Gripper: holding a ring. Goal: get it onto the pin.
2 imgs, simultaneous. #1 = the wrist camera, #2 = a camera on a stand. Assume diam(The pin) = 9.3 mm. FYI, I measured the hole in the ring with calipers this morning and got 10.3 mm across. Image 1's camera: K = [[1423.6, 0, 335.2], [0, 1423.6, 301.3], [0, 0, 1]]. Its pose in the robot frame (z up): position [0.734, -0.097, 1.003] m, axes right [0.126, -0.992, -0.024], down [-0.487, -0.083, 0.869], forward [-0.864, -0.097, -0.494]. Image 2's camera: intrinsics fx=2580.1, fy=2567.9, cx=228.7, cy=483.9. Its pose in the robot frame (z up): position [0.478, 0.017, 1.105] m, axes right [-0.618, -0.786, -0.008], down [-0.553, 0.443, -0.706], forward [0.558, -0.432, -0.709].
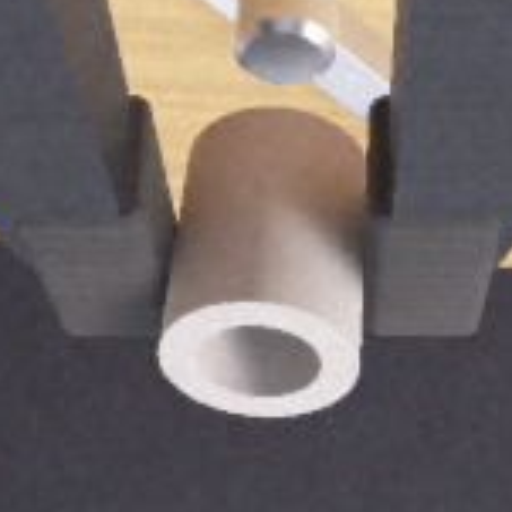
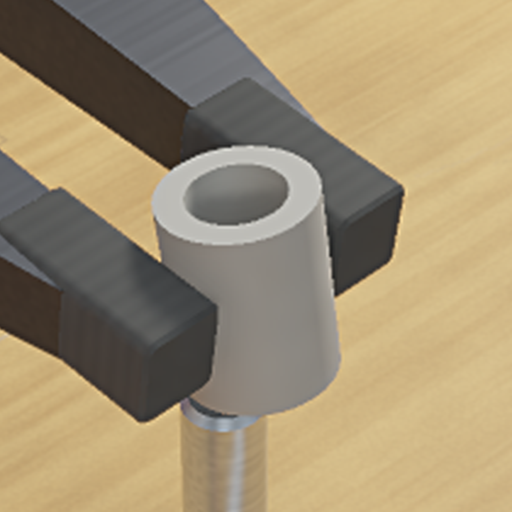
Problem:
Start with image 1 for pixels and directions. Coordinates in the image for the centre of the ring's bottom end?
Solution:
(278, 168)

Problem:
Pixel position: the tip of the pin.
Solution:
(283, 59)

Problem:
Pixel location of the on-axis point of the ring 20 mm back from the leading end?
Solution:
(260, 349)

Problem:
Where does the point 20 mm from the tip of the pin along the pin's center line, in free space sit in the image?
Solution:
(273, 249)

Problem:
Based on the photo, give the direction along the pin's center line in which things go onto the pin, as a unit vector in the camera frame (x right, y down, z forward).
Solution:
[0.02, -0.87, 0.49]

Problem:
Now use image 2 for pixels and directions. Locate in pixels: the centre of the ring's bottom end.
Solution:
(260, 366)

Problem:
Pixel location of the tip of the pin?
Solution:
(223, 394)

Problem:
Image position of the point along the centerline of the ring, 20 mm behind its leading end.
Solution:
(237, 205)

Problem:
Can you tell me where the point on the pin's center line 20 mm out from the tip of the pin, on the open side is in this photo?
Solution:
(221, 247)

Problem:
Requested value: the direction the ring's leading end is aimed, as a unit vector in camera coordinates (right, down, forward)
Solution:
[0.12, 0.75, 0.65]

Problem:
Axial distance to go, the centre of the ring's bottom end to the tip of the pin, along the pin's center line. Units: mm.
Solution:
7.8 mm

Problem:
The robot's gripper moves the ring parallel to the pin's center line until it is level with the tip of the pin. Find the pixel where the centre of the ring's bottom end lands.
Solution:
(260, 422)

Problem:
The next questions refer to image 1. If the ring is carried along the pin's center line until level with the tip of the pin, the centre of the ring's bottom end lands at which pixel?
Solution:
(282, 99)

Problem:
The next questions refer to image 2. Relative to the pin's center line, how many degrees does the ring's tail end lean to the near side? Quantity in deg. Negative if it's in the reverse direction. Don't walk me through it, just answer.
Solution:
-4

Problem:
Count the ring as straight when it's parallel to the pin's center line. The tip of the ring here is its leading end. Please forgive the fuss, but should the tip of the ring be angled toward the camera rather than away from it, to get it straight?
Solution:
No

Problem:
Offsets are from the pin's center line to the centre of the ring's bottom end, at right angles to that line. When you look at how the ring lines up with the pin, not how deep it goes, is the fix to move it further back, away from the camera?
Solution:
Yes

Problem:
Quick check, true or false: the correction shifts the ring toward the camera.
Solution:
False

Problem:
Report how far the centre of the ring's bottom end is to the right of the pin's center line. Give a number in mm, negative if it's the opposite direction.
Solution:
3.8

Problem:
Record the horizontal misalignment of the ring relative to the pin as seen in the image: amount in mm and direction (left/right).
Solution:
3.8 mm right

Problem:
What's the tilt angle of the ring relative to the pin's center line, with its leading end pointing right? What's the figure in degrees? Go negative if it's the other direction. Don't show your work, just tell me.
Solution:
6

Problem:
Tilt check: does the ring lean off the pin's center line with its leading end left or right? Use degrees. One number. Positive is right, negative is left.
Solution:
6
